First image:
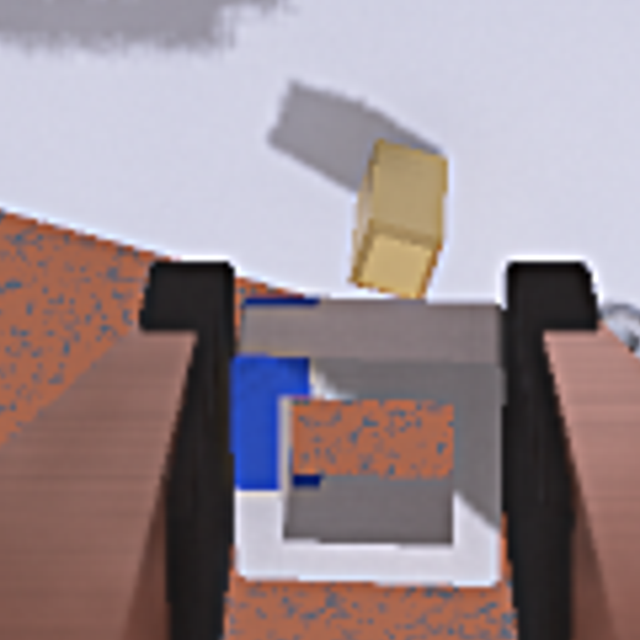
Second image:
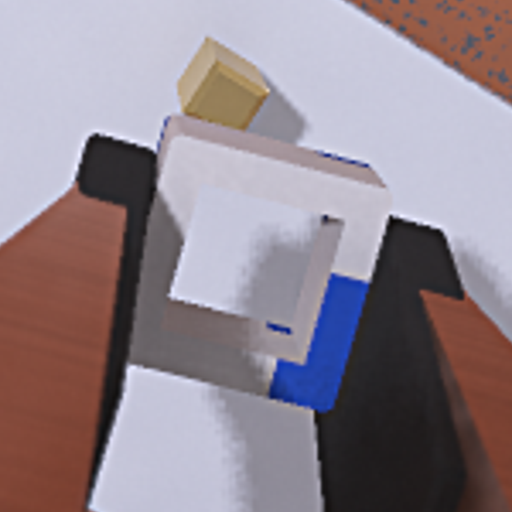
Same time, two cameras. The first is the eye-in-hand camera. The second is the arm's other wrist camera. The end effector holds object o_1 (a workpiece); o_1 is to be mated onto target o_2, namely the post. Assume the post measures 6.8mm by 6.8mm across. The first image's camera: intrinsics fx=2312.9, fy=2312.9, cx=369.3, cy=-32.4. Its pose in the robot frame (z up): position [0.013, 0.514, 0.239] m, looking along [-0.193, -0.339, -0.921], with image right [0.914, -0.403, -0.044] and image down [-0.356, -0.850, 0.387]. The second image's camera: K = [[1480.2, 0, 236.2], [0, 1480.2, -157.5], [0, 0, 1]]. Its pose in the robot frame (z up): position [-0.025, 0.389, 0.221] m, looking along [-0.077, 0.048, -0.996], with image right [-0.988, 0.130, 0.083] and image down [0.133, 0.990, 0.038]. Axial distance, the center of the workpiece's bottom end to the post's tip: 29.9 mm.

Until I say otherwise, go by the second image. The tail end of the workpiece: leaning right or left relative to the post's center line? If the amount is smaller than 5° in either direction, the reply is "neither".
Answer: neither

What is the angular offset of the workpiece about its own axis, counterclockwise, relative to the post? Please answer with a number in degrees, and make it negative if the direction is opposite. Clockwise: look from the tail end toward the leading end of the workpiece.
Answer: 17

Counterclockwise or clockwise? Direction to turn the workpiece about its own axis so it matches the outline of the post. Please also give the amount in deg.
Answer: Clockwise, 17°

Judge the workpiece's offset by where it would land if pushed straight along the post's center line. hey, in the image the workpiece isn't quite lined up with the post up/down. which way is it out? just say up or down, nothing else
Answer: down

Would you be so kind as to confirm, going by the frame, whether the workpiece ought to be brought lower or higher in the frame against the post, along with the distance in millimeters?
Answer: Higher, 5.5 mm

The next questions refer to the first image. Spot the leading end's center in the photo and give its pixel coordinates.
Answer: x=373, y=406

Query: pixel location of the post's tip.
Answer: x=395, y=266

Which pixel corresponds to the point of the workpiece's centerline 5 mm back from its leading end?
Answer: x=369, y=446

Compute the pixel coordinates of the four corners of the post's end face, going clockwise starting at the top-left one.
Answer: x=376, y=234, x=432, y=250, x=415, y=298, x=359, y=283

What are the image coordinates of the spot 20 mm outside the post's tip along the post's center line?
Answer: x=387, y=396

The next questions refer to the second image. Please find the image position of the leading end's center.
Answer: x=242, y=243

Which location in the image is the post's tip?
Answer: x=226, y=104

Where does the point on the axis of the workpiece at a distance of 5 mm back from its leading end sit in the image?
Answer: x=248, y=261

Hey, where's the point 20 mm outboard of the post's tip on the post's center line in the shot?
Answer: x=243, y=150

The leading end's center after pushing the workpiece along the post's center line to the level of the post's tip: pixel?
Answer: x=218, y=156

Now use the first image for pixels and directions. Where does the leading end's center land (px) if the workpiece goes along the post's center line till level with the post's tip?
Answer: x=388, y=209

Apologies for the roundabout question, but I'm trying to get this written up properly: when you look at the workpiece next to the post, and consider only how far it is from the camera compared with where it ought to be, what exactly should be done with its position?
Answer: Move it farther from the camera

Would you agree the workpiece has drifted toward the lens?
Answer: Yes
